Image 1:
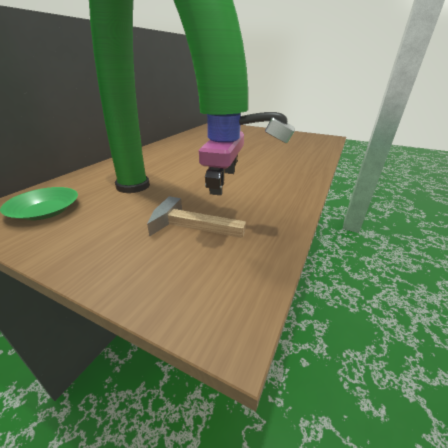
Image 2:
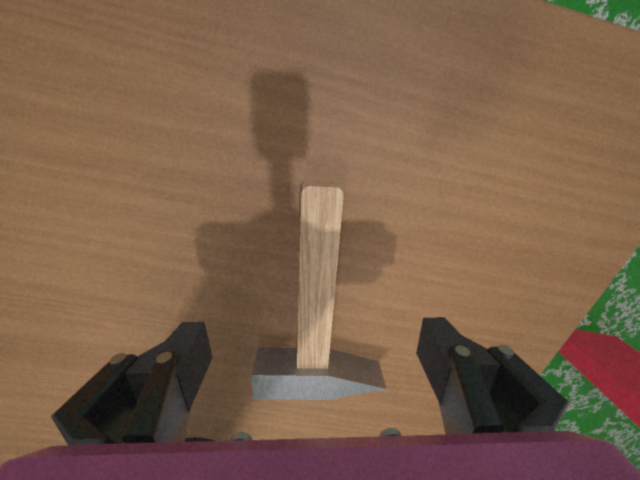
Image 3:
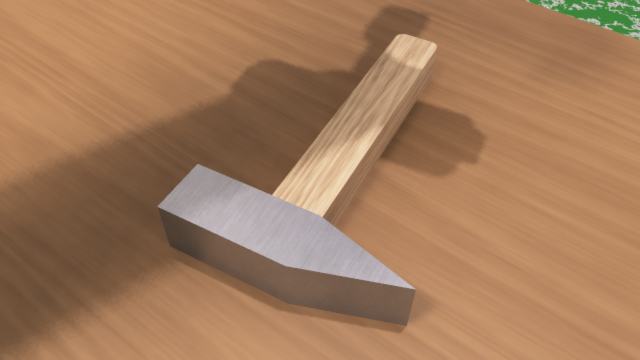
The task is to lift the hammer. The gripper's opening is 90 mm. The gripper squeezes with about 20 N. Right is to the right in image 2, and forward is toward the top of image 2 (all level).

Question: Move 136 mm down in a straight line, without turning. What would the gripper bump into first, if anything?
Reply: The table
